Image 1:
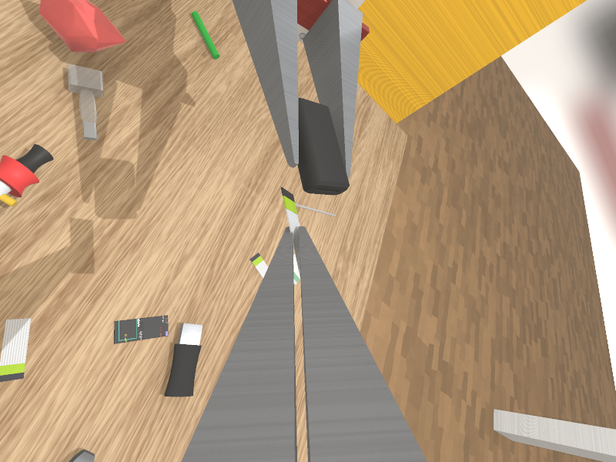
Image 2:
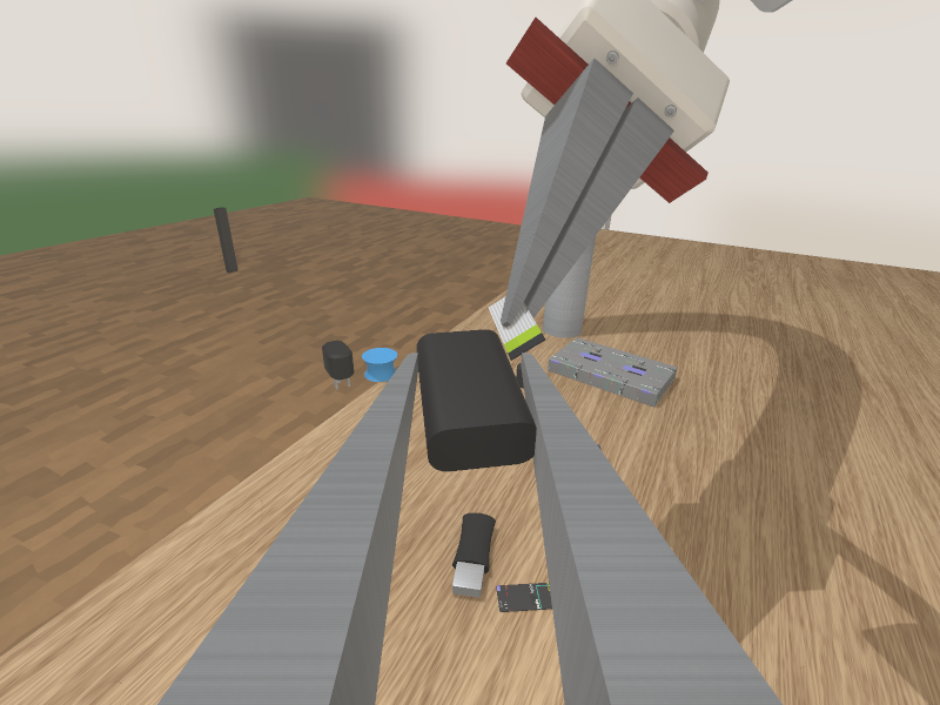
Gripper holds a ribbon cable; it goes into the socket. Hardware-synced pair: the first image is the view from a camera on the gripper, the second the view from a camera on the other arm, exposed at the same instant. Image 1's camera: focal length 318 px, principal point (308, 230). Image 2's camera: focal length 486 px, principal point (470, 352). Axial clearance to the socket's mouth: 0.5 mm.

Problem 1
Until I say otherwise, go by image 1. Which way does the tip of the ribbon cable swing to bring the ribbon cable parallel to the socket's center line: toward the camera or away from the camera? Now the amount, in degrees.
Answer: 0 degrees

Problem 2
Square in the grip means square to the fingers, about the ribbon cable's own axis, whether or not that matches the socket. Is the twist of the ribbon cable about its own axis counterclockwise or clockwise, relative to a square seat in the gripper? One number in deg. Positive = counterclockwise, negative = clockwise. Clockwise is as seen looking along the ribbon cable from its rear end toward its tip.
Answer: 22

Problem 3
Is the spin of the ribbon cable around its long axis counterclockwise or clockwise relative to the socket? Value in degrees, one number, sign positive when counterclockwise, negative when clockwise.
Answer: -32

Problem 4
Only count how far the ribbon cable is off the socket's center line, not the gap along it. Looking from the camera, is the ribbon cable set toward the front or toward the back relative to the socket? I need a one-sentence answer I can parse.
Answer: It is set toward the front.

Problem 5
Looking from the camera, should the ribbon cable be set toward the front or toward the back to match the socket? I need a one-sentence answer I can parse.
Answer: It should be set toward the back.

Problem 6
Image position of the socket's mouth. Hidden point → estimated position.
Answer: (328, 190)

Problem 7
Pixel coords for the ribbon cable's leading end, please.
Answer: (287, 191)

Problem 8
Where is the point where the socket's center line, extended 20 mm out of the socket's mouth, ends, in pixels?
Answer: (337, 228)

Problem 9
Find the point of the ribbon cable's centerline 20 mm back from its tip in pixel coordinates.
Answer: (296, 232)

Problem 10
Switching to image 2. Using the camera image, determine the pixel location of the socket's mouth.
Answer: (456, 347)

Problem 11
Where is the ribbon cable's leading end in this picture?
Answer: (528, 349)

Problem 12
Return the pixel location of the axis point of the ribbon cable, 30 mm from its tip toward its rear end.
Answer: (507, 309)

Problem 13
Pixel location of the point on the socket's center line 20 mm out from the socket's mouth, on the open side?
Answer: (449, 318)

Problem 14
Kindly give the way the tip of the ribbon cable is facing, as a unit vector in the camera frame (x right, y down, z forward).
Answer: [0.15, 0.50, -0.85]

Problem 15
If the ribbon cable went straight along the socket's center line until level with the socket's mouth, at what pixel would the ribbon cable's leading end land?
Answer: (528, 350)

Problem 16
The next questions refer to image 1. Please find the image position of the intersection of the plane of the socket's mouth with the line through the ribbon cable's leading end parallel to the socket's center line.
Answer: (287, 190)
